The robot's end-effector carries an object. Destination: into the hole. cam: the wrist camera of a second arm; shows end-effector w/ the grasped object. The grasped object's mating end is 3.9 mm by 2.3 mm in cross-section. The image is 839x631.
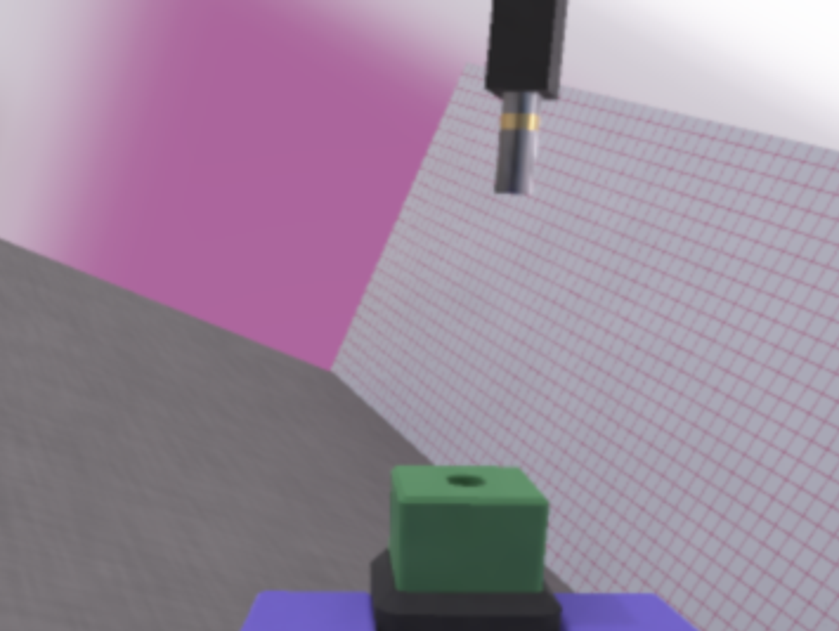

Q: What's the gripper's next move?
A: Swing the object's rear end 3° further from the camera, pivoting on its leading end. Twist it 16° anticlockwise, as seen from its rear end. Shift the object 2 mm to the left. Then guide it straight in.

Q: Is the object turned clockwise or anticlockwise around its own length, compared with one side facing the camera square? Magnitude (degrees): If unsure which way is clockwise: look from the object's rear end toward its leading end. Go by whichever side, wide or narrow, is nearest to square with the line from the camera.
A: 7° clockwise

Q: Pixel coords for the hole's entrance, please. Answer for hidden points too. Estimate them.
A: (465,480)

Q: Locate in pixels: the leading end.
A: (512,194)

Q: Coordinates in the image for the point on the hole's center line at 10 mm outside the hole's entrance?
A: (473,334)

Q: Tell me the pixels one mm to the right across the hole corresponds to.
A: 13.8

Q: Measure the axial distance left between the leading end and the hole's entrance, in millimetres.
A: 19

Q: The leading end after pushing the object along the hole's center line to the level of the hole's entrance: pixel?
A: (494,480)

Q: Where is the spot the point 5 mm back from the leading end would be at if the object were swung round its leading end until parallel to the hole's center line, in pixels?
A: (518,106)
